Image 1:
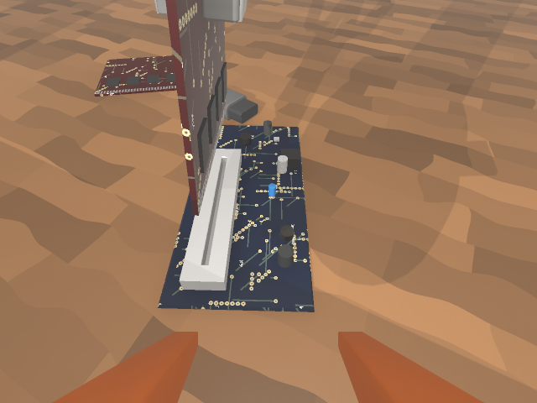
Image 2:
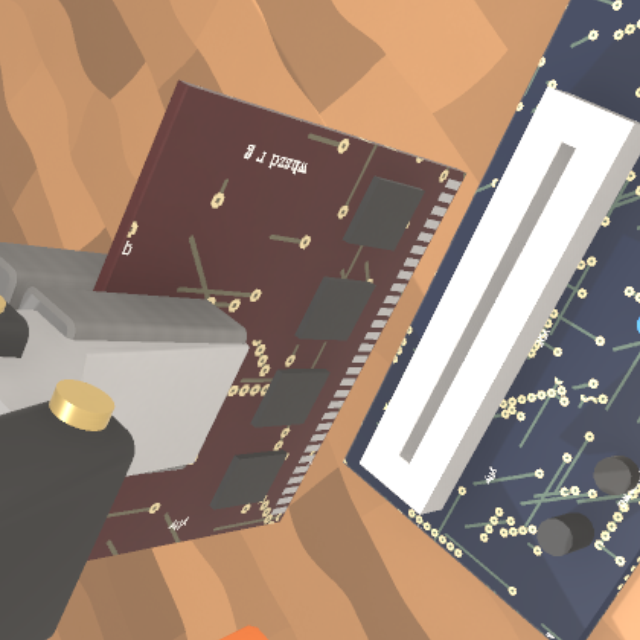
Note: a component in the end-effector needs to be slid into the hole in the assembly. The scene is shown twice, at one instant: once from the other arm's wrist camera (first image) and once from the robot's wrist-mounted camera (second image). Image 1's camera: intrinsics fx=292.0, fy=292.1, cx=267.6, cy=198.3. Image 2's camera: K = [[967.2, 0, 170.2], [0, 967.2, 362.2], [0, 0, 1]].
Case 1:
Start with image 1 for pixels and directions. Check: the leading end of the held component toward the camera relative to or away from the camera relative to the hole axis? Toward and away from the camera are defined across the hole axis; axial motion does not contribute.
Toward
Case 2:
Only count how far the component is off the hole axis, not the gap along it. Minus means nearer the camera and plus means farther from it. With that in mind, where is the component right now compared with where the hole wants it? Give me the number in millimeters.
-6.0 mm
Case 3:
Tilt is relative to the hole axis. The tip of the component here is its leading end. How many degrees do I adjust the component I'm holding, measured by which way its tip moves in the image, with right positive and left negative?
5°
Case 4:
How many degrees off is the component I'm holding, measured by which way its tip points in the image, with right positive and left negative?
-5°
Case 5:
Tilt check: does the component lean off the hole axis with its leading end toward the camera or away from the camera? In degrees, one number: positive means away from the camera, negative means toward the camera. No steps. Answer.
-4
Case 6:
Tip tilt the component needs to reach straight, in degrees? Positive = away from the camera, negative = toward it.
+4°
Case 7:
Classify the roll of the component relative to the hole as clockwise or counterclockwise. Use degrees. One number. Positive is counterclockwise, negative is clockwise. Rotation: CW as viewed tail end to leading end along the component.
0
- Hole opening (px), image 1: [216, 202]
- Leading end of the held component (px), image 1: [212, 152]
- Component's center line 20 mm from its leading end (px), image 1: [210, 96]
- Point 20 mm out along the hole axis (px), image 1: [210, 168]
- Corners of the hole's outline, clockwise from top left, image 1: [221, 157], [226, 157], [208, 264], [201, 264]
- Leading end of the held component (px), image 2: [363, 357]
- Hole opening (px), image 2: [479, 314]
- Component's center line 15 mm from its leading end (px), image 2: [305, 357]
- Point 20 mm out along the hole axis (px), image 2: [410, 315]
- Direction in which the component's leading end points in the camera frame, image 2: [0.68, 0.00, 0.73]
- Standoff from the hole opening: 3.23 cm
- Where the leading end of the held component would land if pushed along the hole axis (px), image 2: [480, 351]
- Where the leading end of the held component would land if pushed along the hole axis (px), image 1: [222, 211]
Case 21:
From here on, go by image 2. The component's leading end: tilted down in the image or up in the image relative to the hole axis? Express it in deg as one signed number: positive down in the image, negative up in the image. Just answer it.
+2
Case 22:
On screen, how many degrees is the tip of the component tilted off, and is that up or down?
2°, down
